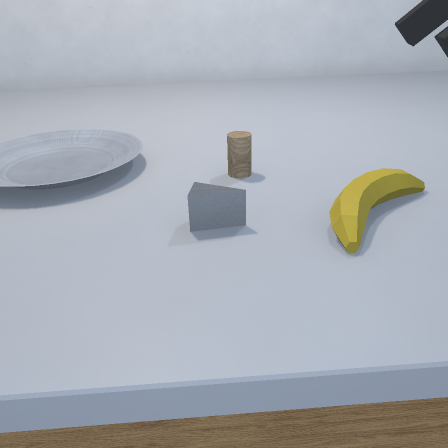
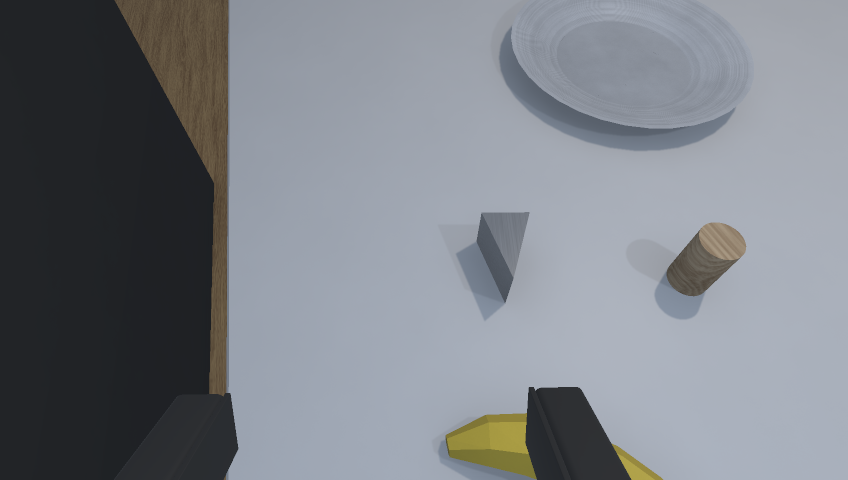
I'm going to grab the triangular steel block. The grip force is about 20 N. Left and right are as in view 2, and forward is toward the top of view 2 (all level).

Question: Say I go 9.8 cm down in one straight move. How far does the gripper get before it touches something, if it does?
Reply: All the way
